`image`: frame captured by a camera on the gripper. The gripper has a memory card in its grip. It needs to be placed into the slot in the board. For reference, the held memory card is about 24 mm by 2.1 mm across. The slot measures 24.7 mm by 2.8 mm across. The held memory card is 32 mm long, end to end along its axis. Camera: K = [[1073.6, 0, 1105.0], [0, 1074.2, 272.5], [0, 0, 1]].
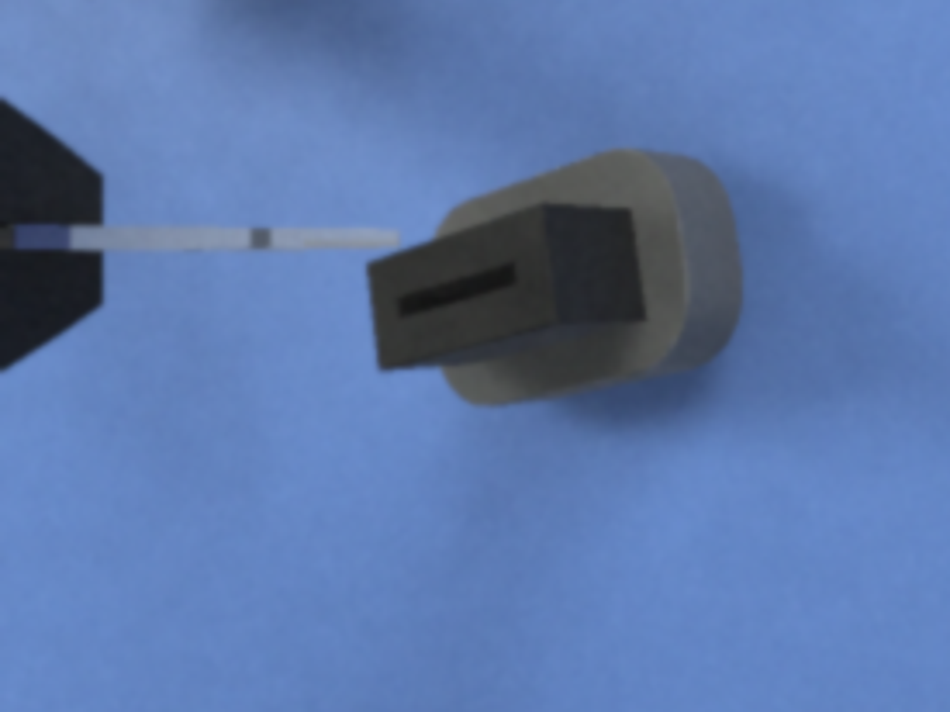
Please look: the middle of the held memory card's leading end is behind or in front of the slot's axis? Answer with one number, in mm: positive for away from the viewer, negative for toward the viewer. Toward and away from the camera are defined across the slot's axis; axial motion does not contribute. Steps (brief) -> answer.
Leading end at (352, 239), slot at (453, 291)
Gap along the axis ≈ 12.8 mm
Pushed straight in, it lands at (456, 242)
Its miss has a component of 2.7 px toward the viewer
Scale that way ≈ 4.82 px/mm
Offset = 2.7 / 4.82 = 0.6 mm
Final answer: -0.6

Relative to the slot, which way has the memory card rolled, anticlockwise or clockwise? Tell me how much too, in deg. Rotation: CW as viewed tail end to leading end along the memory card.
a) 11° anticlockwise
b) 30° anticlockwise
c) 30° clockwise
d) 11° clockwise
d

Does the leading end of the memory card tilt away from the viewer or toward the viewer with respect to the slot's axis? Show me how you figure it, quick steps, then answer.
Leading end at (352, 239)
20 mm back along its center line: (138, 239)
If it were straight, that would be at (147, 234)
The difference has a component of 11.2 px away from the viewer
At about 4.85 px/mm, that's 11.2 / 4.85 = 2.3 mm
Its tail end leans asin(2.3 / 20) = 7° that way, so its leading end points toward the viewer
Final answer: toward

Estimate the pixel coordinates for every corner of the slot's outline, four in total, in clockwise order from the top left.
(396, 298), (512, 262), (515, 284), (398, 318)

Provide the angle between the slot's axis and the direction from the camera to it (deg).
57°

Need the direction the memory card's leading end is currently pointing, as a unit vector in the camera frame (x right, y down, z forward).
[0.54, -0.02, 0.84]

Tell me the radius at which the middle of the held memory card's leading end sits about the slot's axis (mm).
6.5 mm
